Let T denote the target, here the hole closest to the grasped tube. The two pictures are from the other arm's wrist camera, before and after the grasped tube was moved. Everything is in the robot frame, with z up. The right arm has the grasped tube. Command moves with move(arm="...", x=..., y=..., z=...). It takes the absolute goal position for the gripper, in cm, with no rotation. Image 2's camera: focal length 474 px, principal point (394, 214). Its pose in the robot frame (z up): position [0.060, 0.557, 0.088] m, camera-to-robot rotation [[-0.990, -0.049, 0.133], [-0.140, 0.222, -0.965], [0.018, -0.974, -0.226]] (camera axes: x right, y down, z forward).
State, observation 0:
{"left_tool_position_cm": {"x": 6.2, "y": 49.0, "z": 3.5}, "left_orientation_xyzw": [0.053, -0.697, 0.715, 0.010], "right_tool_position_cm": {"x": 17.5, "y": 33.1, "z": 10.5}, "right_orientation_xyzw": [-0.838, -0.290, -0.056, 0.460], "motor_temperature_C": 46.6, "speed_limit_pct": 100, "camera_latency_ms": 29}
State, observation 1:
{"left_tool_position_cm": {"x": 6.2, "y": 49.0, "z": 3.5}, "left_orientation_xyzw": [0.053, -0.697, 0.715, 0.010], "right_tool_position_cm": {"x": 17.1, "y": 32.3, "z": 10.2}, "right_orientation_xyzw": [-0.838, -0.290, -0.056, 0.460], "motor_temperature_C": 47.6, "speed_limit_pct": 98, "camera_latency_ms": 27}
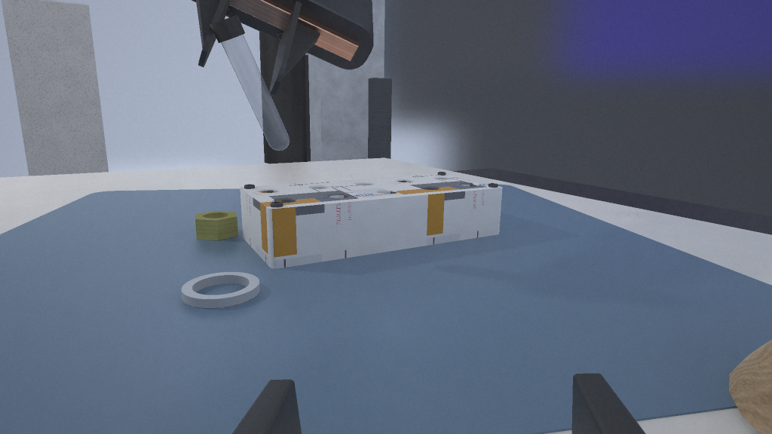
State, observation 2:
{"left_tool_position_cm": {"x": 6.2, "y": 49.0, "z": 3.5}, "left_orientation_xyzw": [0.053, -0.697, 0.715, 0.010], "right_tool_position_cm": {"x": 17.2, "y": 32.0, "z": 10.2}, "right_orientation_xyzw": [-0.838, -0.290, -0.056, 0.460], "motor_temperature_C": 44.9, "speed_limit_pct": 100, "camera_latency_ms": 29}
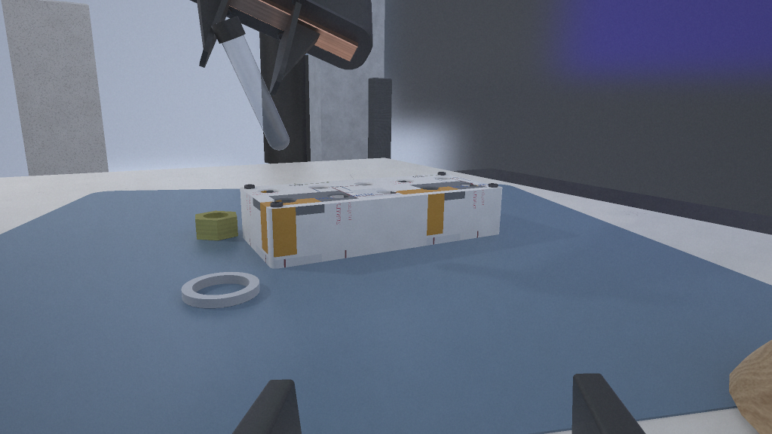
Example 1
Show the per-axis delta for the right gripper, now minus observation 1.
{"x": 0.1, "y": -0.3, "z": 0.0}
